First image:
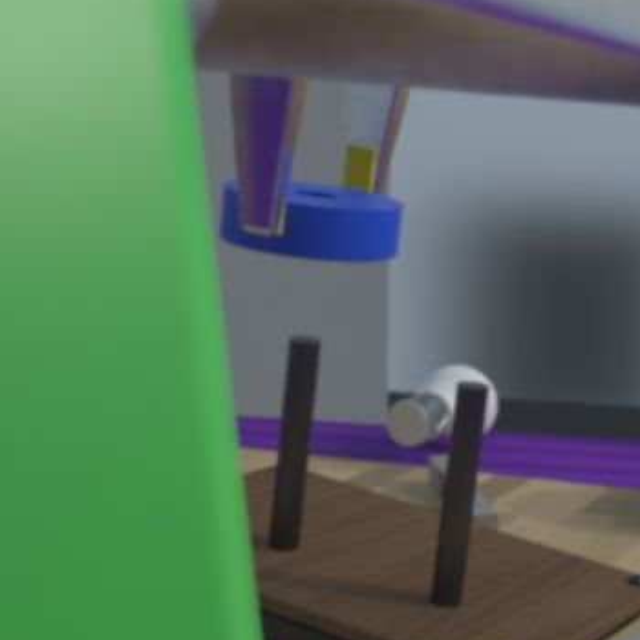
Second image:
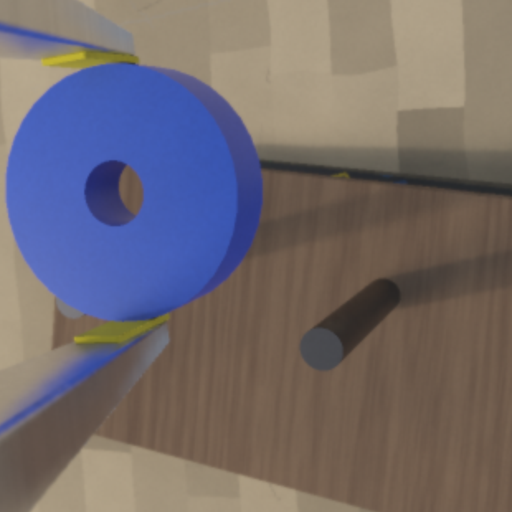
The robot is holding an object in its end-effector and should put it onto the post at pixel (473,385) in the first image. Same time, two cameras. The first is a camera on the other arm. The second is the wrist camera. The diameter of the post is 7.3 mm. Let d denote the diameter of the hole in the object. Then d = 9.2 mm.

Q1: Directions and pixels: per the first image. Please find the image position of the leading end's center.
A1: (310, 245)

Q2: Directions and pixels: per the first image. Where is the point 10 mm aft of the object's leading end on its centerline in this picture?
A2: (314, 198)

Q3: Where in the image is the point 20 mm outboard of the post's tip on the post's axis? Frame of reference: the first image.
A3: (484, 299)

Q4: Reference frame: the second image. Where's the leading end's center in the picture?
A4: (146, 187)

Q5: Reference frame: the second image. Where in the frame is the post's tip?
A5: (72, 299)

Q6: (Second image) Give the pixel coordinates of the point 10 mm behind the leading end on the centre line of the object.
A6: (116, 192)

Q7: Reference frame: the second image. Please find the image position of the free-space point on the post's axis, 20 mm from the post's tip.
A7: (15, 320)

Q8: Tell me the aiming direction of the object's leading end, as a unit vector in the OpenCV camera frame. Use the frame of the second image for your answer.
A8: [0.48, -0.06, 0.88]

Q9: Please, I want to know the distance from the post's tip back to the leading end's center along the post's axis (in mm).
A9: 28.6

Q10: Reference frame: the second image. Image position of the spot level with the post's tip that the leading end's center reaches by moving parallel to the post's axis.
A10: (215, 175)

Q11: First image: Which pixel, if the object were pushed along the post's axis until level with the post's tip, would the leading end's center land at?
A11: (296, 375)

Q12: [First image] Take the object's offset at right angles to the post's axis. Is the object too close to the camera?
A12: Yes.

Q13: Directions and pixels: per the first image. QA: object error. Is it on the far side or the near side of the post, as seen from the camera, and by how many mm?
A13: Near side, 5.8 mm
